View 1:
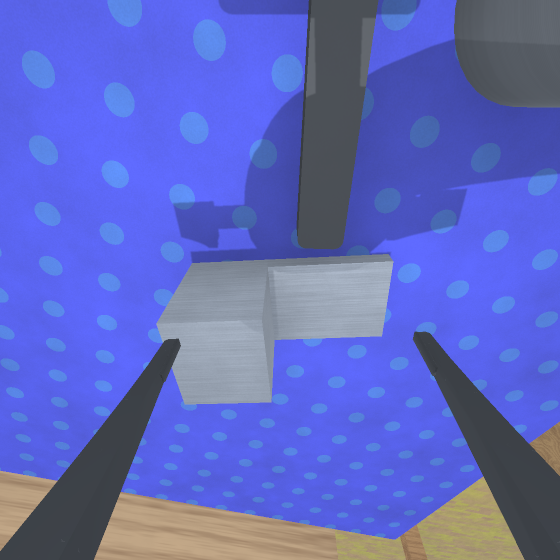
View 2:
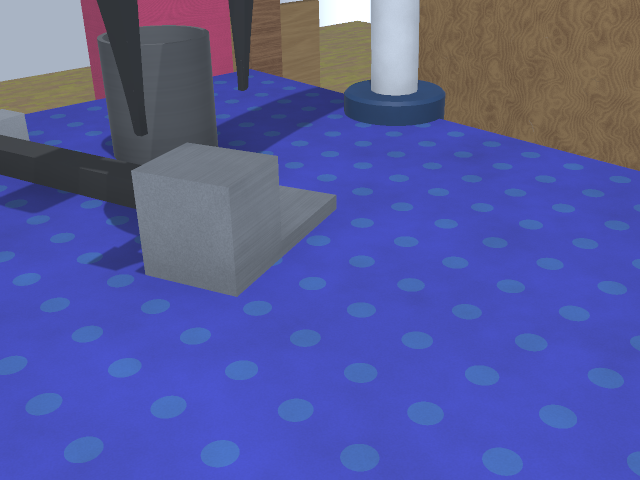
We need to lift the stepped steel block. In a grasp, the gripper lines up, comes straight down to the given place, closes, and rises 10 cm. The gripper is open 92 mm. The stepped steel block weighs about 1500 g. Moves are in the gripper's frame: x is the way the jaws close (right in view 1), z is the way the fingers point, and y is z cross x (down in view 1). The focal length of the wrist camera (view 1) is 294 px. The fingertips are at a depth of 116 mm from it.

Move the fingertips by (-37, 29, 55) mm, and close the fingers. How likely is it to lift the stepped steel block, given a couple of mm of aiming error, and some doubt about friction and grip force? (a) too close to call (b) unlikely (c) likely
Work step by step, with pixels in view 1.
Open fingertips: (160, 316) and (308, 312)
Their height above the table: 17 mm
Way in: clear.
The fingers overlap it by 41 mm from their tips.
Width at the pads: 47 mm
Once gripped, the pads press on it head-on.
Weight: about 1500 g
Center of mass: (250, 321), 14 mm horizontally from the middle of where it's gripped
The pads can hold that.
Answer: c
